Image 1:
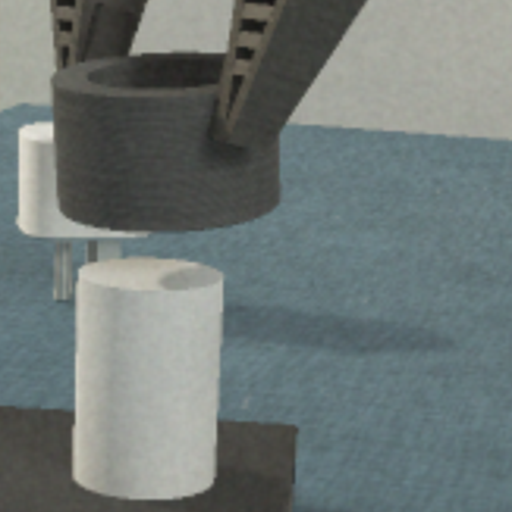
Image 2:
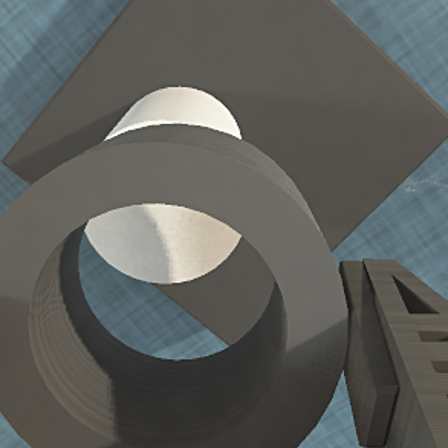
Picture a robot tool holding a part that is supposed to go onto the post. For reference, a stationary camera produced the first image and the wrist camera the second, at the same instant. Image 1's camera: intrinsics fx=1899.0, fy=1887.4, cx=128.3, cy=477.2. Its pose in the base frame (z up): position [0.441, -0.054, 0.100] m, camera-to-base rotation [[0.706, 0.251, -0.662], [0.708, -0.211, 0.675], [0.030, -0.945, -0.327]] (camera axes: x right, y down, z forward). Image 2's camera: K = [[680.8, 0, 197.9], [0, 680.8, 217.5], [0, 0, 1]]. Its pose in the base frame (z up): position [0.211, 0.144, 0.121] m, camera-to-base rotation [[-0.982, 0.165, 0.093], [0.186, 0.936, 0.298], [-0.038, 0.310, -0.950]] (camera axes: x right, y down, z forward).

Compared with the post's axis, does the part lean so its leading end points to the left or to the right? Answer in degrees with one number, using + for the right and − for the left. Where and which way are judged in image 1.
3.9

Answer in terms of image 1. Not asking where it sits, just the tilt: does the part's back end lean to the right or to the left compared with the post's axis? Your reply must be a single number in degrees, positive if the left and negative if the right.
3.9

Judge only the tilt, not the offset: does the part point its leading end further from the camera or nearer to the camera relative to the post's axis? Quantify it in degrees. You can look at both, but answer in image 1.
4.1 degrees further

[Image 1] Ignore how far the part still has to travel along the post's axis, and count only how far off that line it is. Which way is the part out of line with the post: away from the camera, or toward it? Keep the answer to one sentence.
It is out of line away from the camera.

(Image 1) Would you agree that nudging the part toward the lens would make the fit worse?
No
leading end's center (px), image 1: (169,203)
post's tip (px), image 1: (151,273)
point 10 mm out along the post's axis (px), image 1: (153,215)
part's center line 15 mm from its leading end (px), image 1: (166,114)
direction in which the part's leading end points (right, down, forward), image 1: [0.04, 0.92, 0.39]
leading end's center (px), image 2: (176,267)
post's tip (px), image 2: (162,205)
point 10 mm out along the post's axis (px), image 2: (156,227)
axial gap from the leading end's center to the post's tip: 11.1 mm
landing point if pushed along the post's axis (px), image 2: (181,238)
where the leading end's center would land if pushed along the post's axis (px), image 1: (166,267)
